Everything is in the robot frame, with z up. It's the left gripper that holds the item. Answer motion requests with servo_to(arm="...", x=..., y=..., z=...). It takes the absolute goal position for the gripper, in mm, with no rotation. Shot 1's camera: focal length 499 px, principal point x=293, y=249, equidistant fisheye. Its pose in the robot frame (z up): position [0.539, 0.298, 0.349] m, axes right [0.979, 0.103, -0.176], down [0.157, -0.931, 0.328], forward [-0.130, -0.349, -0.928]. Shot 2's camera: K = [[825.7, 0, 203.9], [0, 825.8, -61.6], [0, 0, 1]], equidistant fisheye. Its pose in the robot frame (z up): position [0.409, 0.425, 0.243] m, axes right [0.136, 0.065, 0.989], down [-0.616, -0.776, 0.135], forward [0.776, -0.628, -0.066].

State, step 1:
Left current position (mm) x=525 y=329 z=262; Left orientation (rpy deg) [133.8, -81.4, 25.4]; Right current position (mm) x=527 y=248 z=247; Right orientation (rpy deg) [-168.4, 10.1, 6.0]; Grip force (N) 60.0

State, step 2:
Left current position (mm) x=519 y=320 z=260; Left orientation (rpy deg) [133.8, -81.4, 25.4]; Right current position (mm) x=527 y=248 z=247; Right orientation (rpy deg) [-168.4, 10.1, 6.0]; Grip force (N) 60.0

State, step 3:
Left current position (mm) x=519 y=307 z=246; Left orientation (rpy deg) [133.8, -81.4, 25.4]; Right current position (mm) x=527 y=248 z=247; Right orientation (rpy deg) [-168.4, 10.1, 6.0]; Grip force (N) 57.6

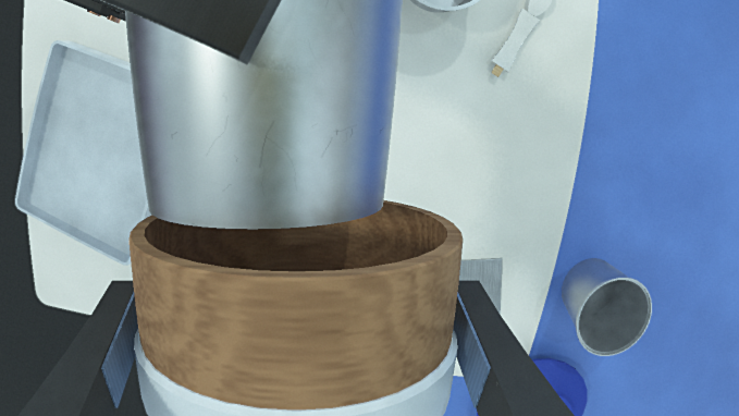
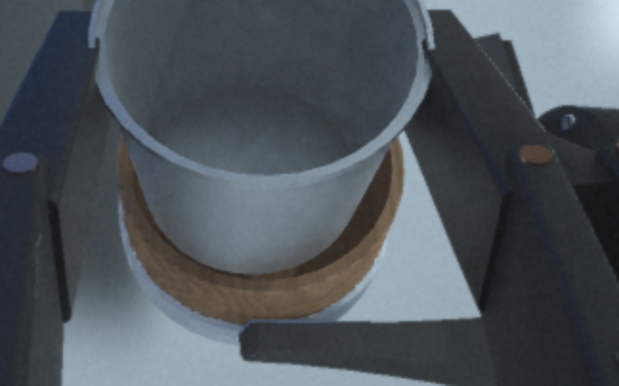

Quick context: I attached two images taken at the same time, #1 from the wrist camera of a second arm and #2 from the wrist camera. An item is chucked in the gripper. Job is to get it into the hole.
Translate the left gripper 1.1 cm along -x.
servo_to(arm="left", x=508, y=307, z=246)
